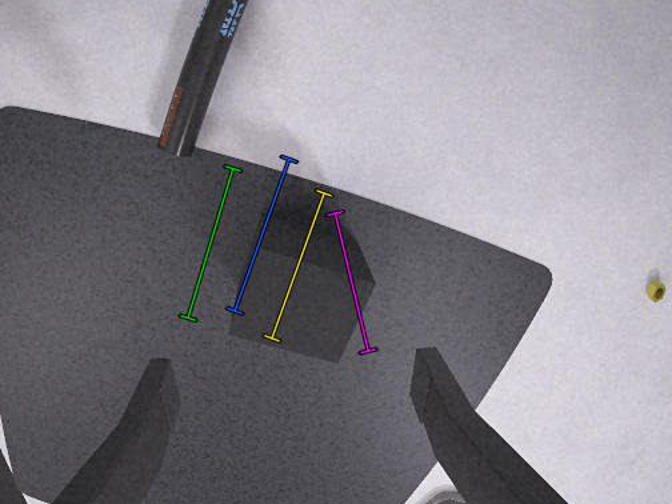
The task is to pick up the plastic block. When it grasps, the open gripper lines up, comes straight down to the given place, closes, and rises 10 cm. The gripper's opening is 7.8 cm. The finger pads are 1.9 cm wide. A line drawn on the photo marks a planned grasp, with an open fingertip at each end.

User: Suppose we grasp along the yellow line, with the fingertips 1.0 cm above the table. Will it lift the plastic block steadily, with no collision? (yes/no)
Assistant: yes
